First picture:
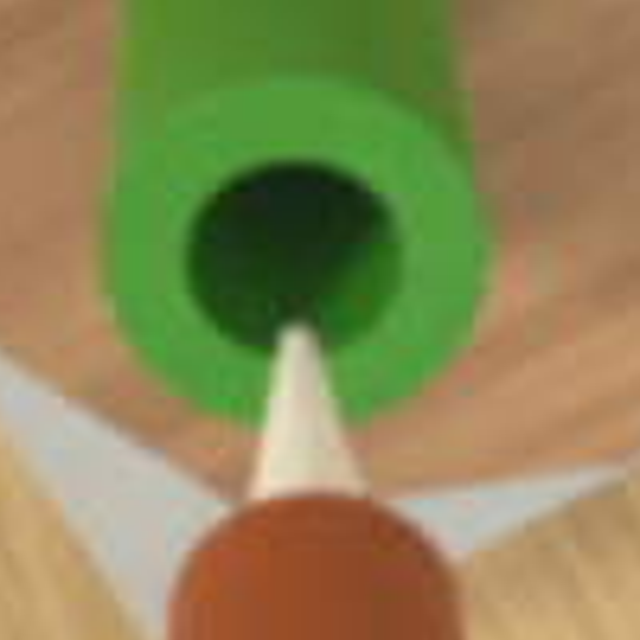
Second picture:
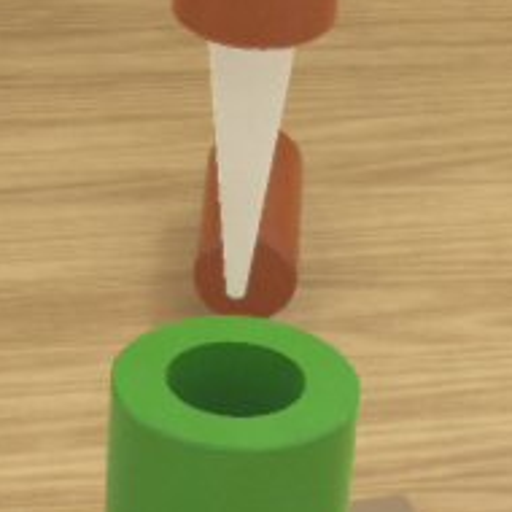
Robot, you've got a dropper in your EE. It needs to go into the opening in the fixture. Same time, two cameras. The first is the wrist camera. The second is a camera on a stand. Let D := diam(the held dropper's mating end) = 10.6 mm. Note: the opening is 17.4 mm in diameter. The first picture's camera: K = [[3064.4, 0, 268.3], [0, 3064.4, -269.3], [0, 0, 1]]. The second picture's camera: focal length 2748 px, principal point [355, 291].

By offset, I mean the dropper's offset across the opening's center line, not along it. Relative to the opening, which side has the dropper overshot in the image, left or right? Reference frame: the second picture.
Left
